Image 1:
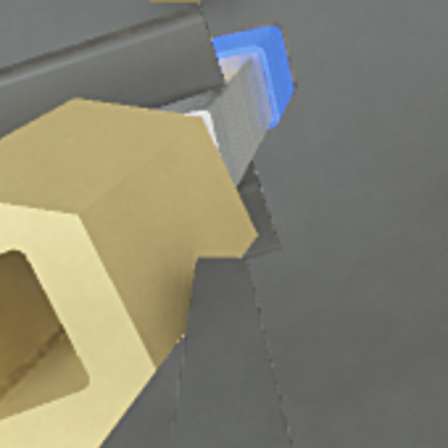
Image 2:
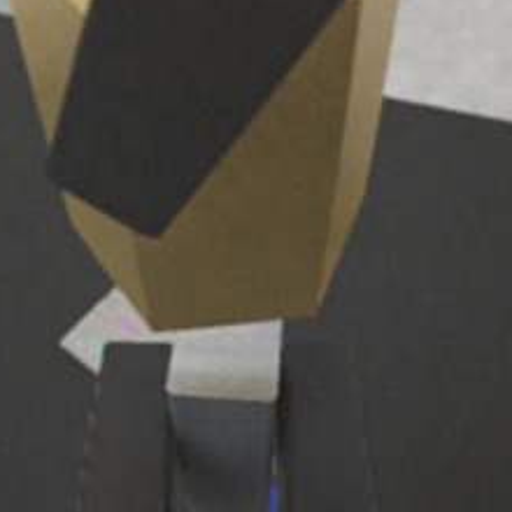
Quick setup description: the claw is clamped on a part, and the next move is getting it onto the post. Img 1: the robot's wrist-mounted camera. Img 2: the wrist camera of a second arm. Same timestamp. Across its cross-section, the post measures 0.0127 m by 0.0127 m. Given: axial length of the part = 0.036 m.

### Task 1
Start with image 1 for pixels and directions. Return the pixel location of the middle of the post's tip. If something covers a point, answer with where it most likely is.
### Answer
(172, 166)
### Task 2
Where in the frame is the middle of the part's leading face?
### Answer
(133, 215)
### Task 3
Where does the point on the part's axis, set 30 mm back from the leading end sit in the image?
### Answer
(23, 314)
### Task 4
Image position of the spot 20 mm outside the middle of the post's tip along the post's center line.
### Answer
(143, 203)
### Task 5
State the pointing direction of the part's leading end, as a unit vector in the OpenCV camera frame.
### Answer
[0.16, -0.32, 0.93]
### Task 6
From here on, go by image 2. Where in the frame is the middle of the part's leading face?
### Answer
(219, 213)
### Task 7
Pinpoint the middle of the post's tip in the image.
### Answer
(225, 352)
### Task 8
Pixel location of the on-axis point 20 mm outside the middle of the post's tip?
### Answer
(221, 250)
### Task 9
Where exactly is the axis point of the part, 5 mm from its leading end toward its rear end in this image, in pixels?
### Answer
(218, 182)
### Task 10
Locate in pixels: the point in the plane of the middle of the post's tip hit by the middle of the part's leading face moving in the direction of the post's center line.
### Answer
(225, 352)
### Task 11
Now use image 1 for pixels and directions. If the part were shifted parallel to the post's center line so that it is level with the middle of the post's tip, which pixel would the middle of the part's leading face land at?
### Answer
(173, 166)
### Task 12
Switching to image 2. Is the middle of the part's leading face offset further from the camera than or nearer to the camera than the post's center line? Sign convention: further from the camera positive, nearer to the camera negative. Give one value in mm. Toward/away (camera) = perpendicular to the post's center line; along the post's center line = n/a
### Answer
0
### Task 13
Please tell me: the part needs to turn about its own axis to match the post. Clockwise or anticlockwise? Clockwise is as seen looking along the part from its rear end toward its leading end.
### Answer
clockwise
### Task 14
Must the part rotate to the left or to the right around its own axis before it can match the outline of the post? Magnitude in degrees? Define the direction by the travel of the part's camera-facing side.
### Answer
left, 12°
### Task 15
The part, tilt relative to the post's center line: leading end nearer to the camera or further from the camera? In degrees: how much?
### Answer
further, 8°
